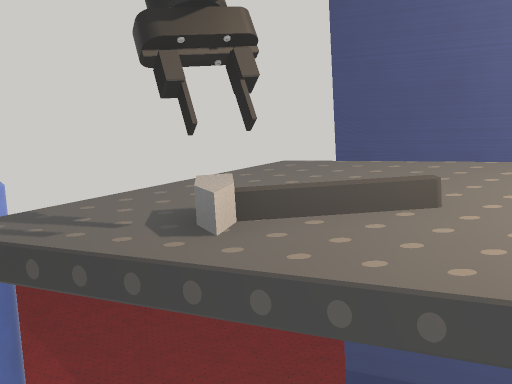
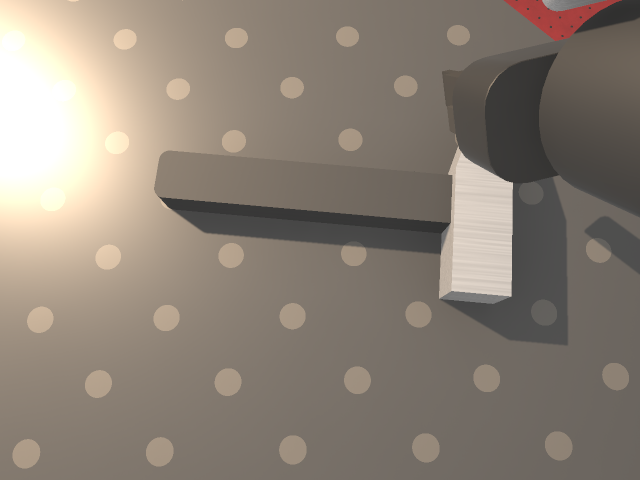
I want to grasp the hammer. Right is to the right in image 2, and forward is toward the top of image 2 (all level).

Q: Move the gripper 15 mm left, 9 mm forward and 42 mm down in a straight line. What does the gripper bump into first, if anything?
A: The hammer
